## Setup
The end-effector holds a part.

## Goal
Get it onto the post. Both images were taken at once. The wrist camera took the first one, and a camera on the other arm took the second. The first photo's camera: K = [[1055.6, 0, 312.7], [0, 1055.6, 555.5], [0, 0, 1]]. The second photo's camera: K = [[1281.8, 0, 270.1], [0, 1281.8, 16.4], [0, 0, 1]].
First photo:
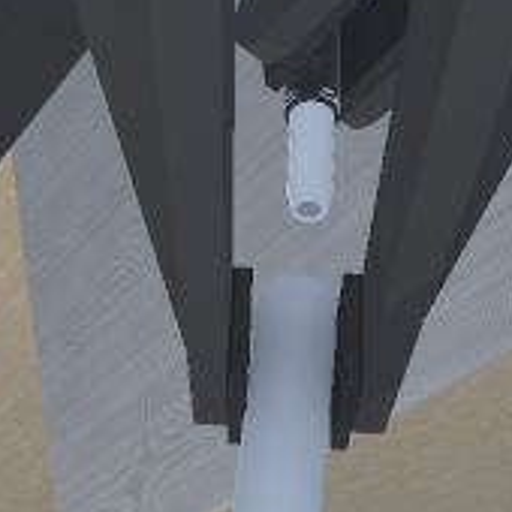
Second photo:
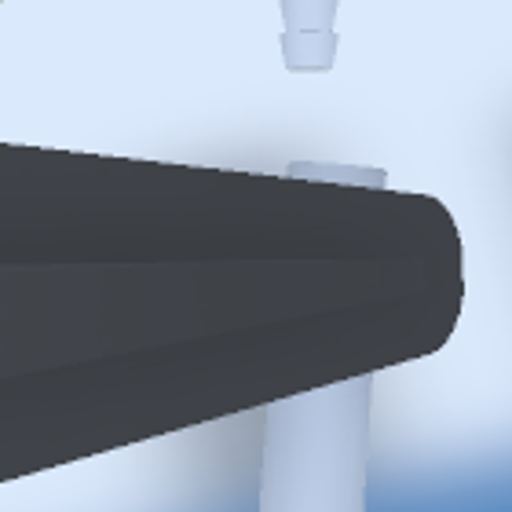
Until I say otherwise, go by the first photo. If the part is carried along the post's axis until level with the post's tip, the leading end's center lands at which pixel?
(301, 238)
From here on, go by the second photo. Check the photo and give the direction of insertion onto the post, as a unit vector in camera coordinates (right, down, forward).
[0.00, -0.99, 0.15]
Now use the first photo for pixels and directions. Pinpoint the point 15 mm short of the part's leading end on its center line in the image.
(288, 403)
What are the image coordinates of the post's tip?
(309, 209)
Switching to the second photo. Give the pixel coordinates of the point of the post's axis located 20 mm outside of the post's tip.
(310, 280)
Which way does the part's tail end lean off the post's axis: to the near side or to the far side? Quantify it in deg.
0.4° to the near side
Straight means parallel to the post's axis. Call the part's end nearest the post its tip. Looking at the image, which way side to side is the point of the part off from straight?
Right
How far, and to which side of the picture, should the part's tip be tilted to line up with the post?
4.8° to the left
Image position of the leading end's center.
(337, 165)
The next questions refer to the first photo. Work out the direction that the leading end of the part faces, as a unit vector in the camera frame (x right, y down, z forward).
[0.08, -0.91, 0.42]
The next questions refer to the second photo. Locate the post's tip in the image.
(309, 69)
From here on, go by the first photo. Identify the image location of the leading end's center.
(299, 299)
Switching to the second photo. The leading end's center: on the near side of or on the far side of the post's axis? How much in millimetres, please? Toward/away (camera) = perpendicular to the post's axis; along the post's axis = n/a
4.9 mm to the far side
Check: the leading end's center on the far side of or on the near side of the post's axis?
Far side
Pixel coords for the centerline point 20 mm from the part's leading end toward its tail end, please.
(321, 373)
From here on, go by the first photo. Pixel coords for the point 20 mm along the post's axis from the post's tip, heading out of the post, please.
(305, 352)
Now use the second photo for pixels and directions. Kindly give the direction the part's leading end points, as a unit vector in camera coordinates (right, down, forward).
[0.08, -0.98, 0.15]
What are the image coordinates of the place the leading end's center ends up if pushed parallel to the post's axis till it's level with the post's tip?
(336, 74)
